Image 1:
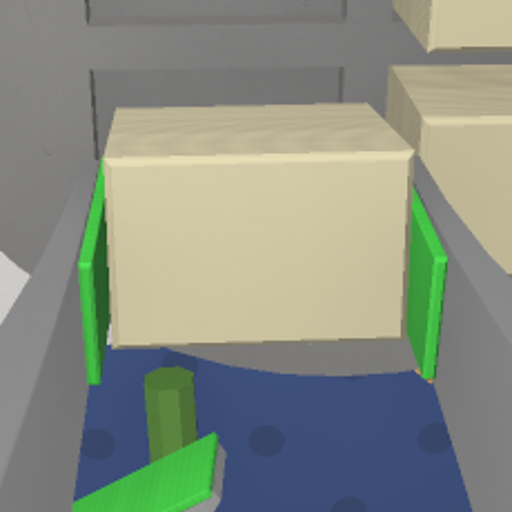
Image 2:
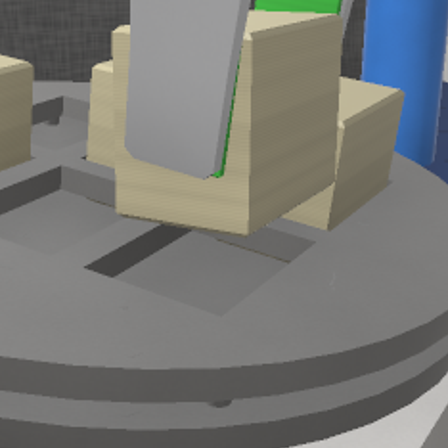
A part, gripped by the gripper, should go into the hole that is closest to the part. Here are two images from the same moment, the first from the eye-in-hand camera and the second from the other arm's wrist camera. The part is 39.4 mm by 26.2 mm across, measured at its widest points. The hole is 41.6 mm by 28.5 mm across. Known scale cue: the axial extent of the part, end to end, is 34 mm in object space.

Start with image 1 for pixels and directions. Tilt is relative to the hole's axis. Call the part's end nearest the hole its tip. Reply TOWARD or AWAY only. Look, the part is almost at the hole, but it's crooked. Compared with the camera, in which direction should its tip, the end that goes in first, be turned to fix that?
TOWARD
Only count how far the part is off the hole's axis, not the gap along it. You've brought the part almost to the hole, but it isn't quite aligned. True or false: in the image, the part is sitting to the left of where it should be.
False
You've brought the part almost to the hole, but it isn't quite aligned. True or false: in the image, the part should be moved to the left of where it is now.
True
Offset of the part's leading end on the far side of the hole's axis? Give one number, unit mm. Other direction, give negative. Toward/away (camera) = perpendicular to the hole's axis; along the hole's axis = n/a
2.3
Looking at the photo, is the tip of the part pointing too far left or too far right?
It's pointing too far left.
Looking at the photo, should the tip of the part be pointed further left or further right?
It should be pointed further right.
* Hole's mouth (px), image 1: (217, 150)
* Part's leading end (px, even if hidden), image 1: (242, 184)
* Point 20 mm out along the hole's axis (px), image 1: (220, 197)
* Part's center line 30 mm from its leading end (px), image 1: (257, 245)
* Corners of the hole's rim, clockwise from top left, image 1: (89, 70), (344, 66), (336, 224), (99, 227)
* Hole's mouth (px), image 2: (206, 254)
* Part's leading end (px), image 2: (231, 201)
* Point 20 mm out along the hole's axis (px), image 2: (218, 155)
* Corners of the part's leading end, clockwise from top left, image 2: (123, 217), (220, 172), (328, 187), (245, 238)
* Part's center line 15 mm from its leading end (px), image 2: (232, 123)
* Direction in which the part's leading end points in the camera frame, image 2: [0.01, 0.95, 0.31]
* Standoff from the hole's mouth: 10.3 mm
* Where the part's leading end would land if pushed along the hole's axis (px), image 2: (224, 251)
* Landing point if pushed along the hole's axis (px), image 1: (239, 161)
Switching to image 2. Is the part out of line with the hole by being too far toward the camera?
No
